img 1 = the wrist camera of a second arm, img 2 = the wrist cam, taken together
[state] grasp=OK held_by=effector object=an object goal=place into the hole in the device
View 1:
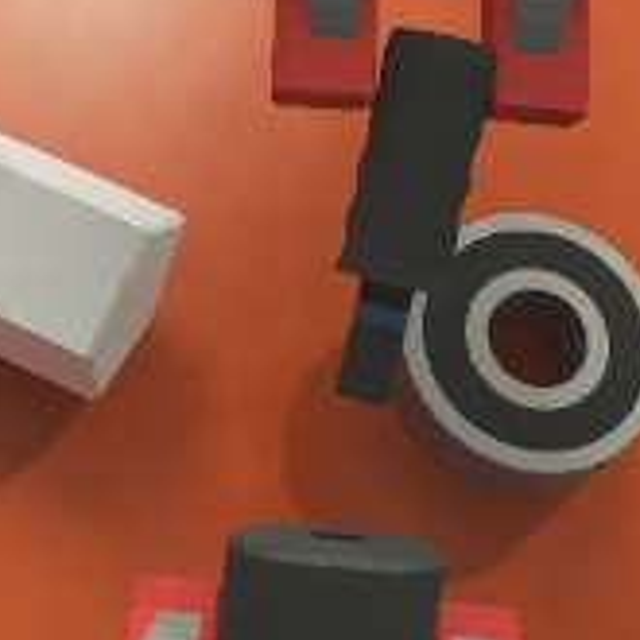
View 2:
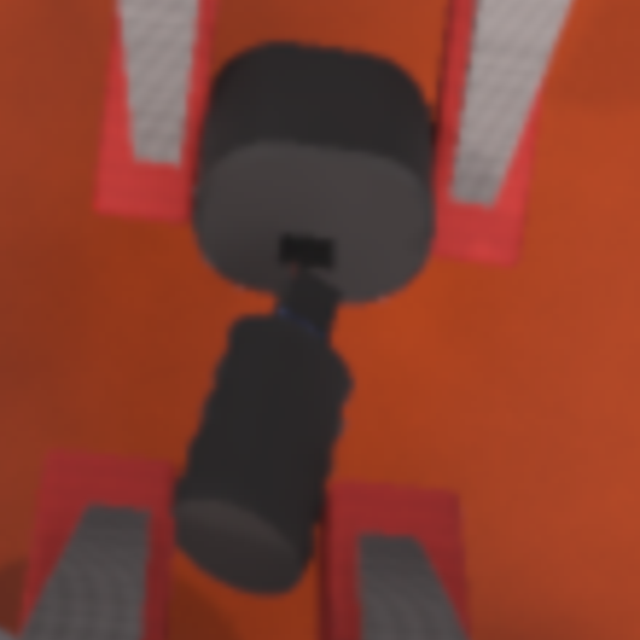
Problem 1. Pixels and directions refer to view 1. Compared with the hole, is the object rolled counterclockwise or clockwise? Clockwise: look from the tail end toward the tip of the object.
clockwise
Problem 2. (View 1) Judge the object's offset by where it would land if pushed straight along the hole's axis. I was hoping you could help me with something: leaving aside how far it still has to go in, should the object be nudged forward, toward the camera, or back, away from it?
back
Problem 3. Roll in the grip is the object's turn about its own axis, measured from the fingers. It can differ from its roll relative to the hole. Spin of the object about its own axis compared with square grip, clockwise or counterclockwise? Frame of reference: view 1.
clockwise
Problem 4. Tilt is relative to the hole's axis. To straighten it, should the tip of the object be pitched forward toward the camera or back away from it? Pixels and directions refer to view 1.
The tip should be pitched forward toward the camera.
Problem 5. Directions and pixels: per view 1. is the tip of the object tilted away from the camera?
yes
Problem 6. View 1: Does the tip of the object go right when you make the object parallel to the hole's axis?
yes
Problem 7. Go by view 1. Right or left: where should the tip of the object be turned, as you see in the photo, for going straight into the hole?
right
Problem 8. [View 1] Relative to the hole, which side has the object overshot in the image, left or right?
Right
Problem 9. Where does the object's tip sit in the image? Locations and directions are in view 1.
(360, 399)
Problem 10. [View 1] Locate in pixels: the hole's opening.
(338, 536)
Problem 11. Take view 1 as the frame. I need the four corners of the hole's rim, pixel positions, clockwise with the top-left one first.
(312, 531), (362, 535), (364, 542), (313, 537)
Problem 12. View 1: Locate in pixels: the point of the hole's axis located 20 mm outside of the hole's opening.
(358, 331)
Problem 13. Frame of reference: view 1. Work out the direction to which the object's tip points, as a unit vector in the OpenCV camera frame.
[-0.21, 0.94, 0.27]
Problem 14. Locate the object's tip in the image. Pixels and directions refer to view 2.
(311, 287)
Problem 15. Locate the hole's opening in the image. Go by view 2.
(307, 251)
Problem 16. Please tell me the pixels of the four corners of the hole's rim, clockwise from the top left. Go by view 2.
(281, 233), (338, 240), (333, 270), (276, 263)
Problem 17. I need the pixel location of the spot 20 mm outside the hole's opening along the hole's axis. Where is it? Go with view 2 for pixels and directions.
(302, 397)
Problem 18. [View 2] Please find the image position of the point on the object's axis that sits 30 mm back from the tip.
(245, 515)
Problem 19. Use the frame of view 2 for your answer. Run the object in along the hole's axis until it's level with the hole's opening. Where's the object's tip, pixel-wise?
(314, 191)
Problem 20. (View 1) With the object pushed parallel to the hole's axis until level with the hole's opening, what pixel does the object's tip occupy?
(345, 550)
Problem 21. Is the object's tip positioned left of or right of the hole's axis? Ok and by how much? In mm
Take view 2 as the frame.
right, 0.4 mm
